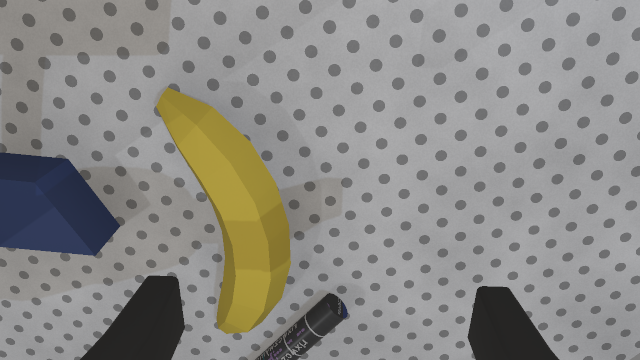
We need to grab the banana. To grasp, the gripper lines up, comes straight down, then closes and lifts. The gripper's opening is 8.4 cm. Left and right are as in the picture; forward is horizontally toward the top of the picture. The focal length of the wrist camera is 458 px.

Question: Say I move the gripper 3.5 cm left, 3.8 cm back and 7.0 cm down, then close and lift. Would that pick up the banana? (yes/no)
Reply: no

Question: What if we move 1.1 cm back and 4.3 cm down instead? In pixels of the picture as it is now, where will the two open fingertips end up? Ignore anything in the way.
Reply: (219, 254) and (437, 260)
